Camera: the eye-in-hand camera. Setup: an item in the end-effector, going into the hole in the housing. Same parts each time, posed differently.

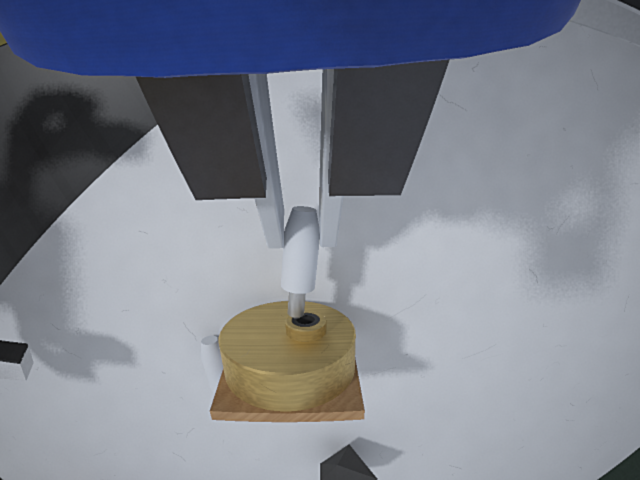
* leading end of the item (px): (295, 315)
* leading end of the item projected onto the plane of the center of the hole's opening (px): (295, 318)
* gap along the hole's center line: 1 mm

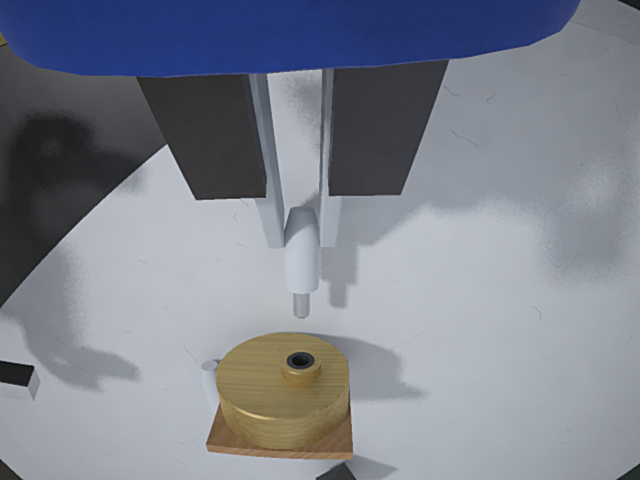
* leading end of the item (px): (301, 315)
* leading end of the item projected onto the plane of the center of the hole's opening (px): (302, 347)
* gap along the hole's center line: 14 mm

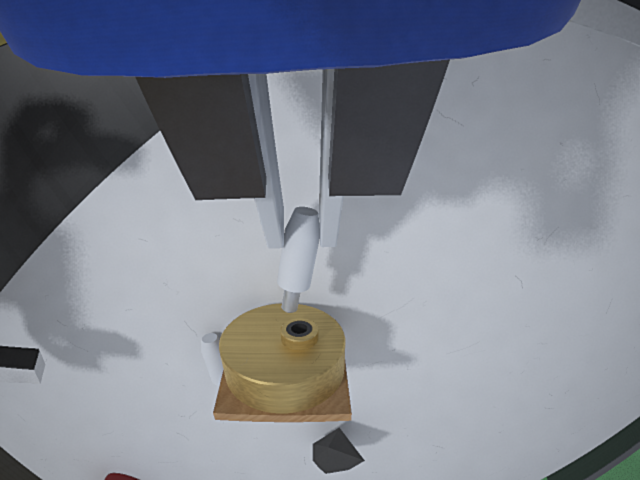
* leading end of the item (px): (289, 309)
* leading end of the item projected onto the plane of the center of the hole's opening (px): (290, 330)
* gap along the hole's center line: 9 mm

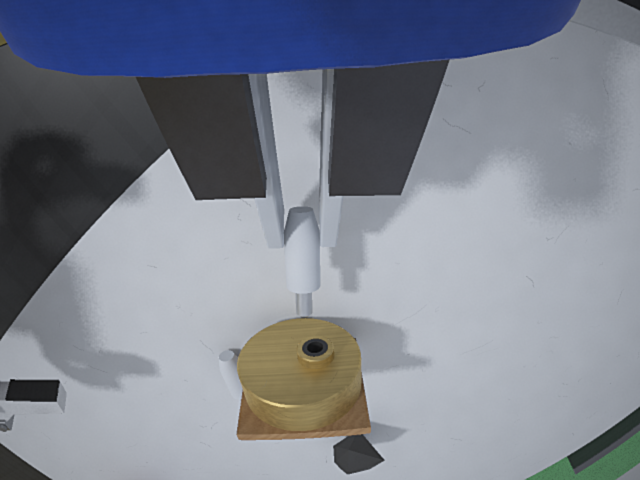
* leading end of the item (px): (304, 314)
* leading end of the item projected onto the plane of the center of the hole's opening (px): (308, 347)
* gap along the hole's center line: 16 mm

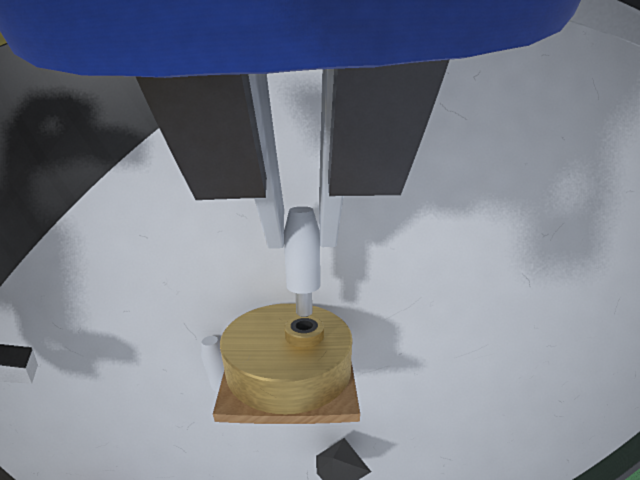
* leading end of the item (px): (304, 314)
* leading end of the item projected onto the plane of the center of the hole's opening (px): (304, 325)
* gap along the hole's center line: 5 mm

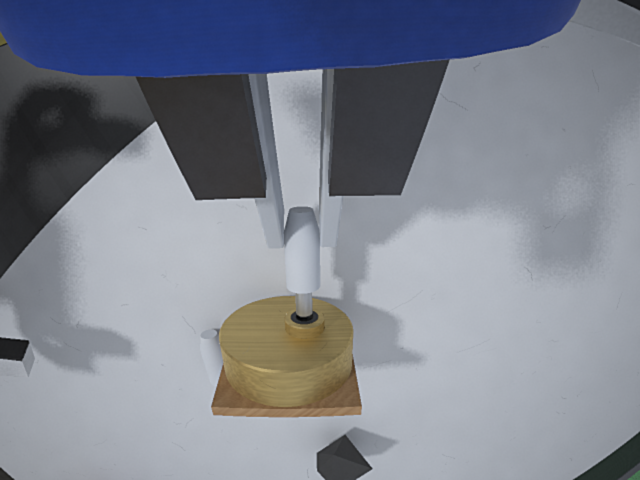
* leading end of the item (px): (304, 314)
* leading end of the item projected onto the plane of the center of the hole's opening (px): (304, 316)
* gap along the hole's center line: 1 mm

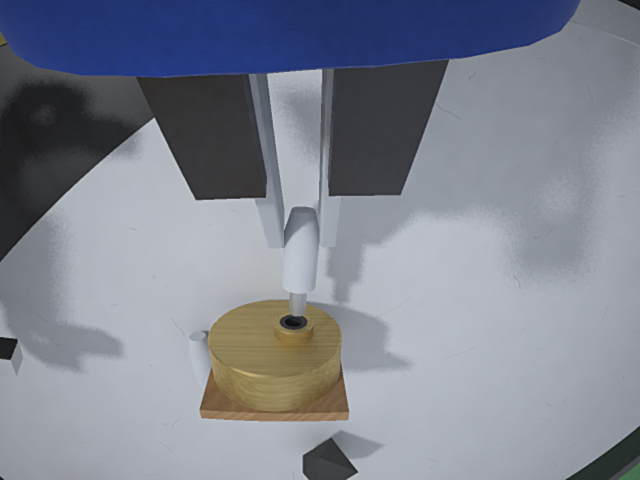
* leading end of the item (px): (297, 313)
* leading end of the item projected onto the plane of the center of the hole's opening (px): (297, 321)
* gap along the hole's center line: 3 mm

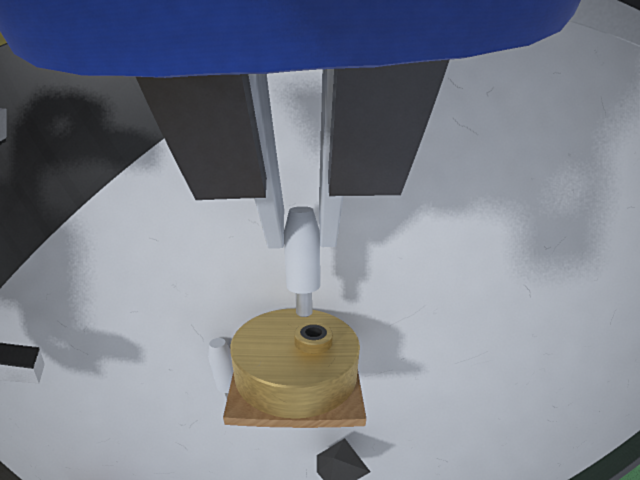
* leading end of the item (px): (304, 314)
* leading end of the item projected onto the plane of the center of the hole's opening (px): (304, 334)
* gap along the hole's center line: 9 mm
